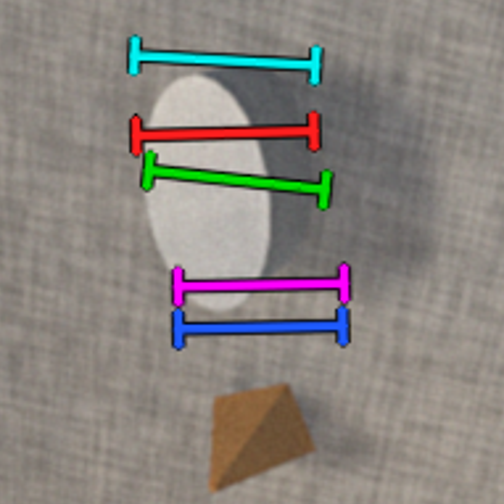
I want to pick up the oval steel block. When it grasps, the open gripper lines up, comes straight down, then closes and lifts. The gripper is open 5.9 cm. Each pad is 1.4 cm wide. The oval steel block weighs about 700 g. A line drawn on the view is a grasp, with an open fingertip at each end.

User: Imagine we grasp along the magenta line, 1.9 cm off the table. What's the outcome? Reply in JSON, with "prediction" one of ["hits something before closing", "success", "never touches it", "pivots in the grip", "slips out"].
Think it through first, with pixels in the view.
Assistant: Open fingertips: (178, 286) and (344, 283)
Way in: clear.
The fingers overlap it by 1.9 cm from their tips.
They meet a corner or a slope.
That's too steep for friction to hold.
Answer: {"prediction": "slips out"}
